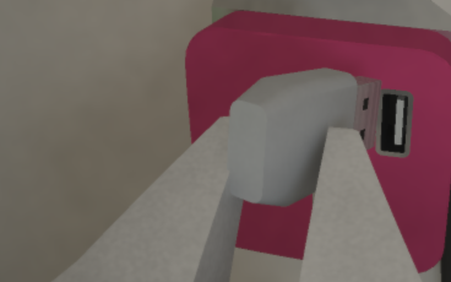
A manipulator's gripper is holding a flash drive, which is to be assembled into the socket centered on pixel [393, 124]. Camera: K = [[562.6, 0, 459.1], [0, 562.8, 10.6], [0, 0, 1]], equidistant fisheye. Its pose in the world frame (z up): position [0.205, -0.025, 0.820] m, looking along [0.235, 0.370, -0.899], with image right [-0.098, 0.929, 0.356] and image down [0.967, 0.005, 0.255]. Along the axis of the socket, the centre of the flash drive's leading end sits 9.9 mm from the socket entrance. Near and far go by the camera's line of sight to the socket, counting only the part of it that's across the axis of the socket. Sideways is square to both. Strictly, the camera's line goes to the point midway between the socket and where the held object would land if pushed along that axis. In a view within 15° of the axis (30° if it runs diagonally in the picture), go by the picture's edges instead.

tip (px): (366, 111)
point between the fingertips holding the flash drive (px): (290, 132)
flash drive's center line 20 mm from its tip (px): (305, 132)
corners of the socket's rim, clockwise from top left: (382, 93), (408, 95), (404, 153), (380, 150)
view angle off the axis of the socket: 26°
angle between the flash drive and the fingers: 43°
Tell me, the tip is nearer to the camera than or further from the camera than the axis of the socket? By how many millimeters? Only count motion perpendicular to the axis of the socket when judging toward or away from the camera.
5.4 mm nearer
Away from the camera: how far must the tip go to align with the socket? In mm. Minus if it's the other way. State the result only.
+5.4
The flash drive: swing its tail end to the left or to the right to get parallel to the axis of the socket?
right
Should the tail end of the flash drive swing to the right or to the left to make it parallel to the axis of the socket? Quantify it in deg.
19° right
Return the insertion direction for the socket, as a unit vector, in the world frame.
[0.00, 0.38, -0.93]
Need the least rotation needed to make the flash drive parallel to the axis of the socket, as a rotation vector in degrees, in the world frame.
[-17, 11, 5]
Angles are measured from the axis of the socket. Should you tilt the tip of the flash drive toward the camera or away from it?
toward
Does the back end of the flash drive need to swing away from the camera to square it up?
Yes
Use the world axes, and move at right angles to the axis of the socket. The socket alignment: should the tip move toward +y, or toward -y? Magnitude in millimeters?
3.5 mm +y
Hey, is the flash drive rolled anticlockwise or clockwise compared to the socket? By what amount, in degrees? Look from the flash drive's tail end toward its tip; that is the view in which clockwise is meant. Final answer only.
1° clockwise
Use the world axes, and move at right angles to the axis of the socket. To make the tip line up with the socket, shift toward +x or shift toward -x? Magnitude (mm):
6.6 mm +x
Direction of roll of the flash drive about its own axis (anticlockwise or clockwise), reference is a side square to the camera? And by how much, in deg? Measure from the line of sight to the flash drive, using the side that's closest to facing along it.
29° clockwise
